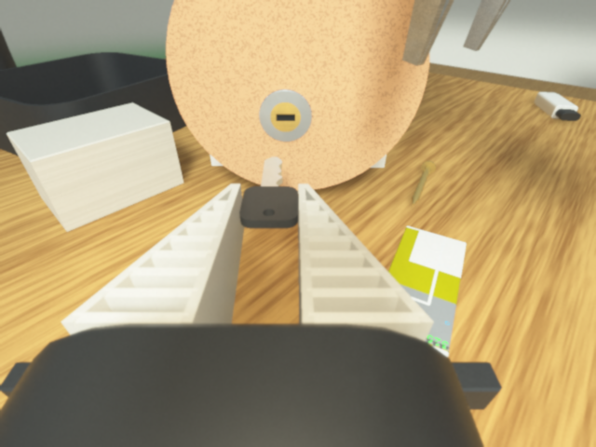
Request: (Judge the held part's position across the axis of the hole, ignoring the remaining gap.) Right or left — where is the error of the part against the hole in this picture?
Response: Left
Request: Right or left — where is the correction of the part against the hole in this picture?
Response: Right
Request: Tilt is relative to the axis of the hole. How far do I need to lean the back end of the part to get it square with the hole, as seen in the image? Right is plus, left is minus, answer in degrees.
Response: -2°
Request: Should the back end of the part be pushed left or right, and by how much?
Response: Left, 2°
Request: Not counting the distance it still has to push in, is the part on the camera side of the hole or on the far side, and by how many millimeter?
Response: On the far side, 12.3 mm.
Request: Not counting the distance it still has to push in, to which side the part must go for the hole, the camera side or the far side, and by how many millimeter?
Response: To the camera side, 12.3 mm.
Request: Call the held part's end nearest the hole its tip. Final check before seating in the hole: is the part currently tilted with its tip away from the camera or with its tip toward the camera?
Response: It is tilted with its tip 2° toward the camera.
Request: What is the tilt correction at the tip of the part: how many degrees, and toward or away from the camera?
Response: 2° away from the camera
